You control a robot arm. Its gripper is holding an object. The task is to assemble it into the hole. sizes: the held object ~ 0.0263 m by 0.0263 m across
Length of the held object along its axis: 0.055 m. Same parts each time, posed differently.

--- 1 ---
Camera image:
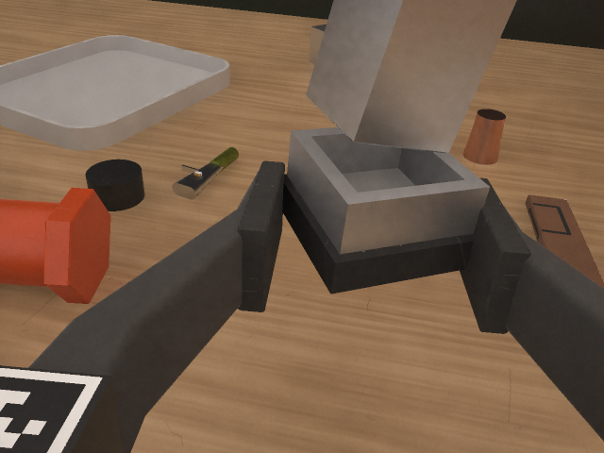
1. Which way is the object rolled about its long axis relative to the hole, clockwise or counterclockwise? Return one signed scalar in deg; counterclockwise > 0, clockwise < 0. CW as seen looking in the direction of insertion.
+2

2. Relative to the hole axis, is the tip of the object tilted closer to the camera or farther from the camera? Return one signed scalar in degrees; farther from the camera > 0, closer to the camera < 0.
-7

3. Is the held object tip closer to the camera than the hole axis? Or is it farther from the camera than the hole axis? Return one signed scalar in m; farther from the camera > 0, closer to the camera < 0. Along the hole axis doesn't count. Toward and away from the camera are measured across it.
+0.0023

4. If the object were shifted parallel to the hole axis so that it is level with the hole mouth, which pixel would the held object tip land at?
(370, 150)

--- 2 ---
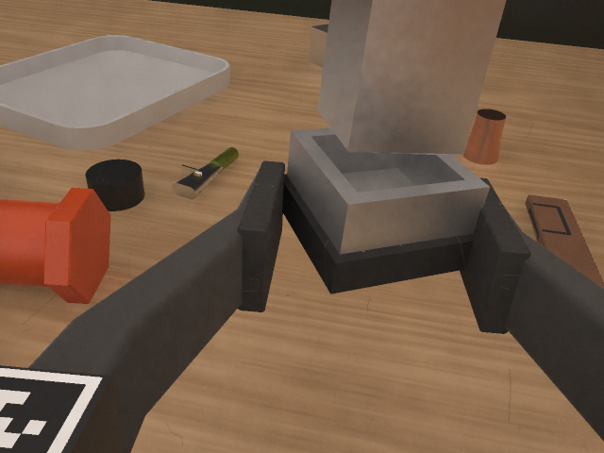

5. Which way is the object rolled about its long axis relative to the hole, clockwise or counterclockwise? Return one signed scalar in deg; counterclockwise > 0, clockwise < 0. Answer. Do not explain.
-9

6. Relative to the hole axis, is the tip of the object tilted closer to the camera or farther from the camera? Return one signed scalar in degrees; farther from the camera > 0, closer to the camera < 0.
-6

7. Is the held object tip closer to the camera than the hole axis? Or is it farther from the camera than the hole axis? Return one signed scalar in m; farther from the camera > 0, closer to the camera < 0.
-0.0029

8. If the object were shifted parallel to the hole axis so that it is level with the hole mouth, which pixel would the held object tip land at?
(379, 161)

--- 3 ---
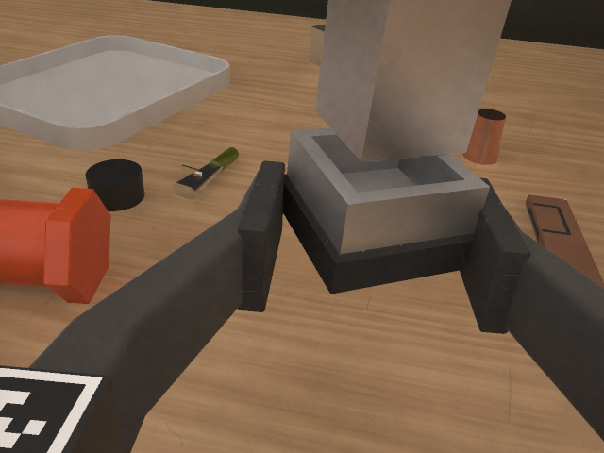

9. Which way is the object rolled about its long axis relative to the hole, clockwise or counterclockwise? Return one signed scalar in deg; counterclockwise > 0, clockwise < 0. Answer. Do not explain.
0

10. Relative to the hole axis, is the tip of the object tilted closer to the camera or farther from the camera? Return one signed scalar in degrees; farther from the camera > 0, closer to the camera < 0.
0

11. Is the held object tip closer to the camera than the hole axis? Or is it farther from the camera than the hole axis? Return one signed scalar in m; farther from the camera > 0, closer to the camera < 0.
-0.0004

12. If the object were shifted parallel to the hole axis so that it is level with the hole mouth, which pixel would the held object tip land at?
(382, 157)

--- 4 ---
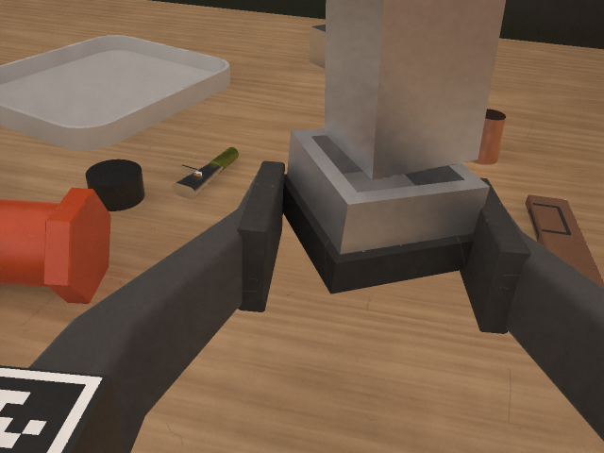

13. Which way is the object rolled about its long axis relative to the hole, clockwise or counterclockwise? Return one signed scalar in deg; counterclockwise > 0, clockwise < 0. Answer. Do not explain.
0

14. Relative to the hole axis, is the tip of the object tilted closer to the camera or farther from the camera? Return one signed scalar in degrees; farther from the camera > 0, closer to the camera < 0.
-1

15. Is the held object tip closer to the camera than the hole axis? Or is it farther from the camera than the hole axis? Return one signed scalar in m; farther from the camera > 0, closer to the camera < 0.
-0.0009

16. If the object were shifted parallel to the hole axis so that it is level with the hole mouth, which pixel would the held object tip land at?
(394, 160)

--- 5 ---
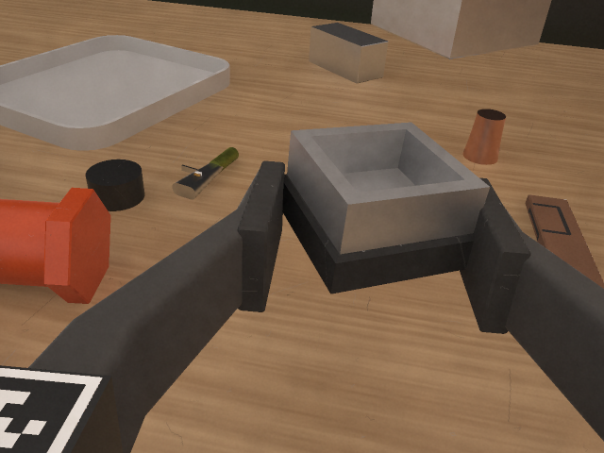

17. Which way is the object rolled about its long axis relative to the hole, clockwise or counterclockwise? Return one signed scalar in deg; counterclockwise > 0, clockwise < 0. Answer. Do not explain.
+10

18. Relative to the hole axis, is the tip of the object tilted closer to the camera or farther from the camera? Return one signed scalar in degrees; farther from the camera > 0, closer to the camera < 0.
+1

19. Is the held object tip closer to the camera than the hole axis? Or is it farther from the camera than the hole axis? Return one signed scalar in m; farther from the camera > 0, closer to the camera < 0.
+0.0099

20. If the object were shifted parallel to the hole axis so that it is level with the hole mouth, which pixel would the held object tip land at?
(424, 147)

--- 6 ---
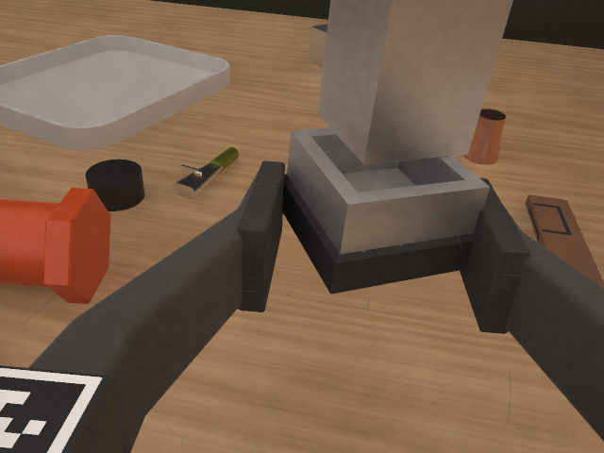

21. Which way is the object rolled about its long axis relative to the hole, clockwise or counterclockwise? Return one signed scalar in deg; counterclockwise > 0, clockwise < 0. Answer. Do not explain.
0

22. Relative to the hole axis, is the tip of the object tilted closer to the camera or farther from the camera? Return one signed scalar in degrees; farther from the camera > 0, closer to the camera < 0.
0

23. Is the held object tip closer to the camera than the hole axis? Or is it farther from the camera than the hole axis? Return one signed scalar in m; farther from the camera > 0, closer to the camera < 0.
0.0000

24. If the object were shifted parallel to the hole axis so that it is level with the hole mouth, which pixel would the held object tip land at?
(384, 157)

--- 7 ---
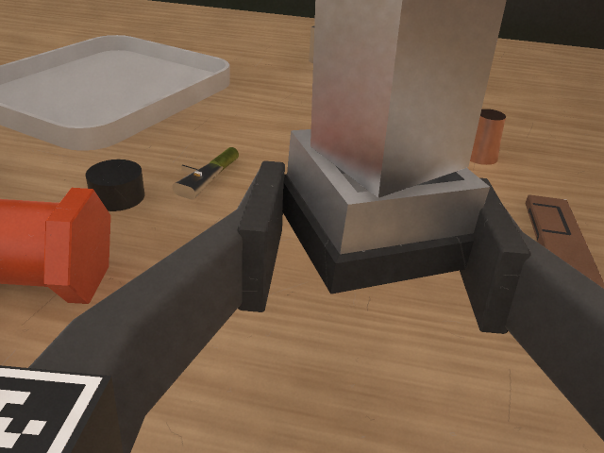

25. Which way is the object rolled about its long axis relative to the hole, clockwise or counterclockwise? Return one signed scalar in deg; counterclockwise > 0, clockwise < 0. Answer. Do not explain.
+11

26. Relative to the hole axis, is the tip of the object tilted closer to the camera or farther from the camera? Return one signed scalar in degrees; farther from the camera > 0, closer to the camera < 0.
+2

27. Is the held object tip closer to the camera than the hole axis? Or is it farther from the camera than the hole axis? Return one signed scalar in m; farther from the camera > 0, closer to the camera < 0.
-0.0030

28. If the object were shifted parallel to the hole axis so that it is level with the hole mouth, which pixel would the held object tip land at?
(386, 163)
